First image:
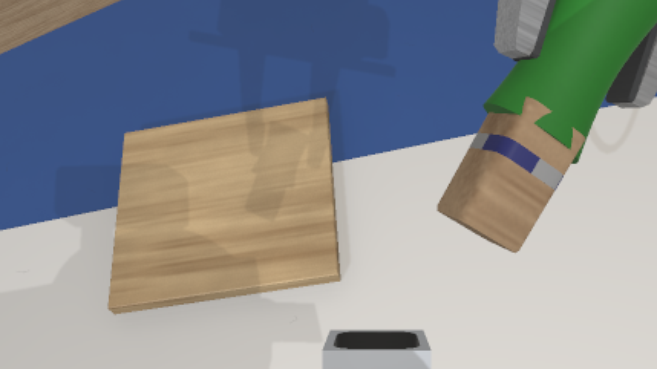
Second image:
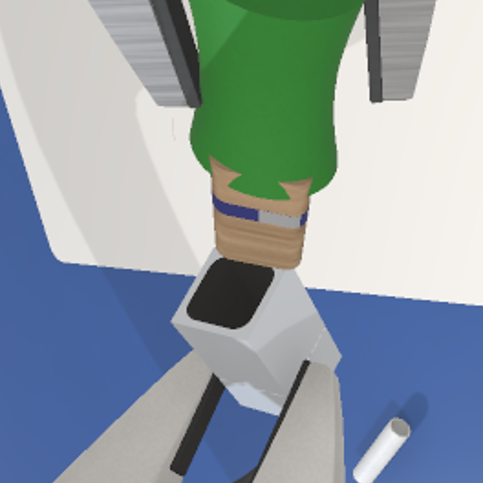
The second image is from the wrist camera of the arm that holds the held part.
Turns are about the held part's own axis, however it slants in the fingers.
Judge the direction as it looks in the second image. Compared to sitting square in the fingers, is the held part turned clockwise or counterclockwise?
Clockwise

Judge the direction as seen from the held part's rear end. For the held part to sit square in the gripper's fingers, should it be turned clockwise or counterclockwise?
Counterclockwise

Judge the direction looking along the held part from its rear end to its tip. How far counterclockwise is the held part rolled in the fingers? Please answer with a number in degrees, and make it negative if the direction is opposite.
-6
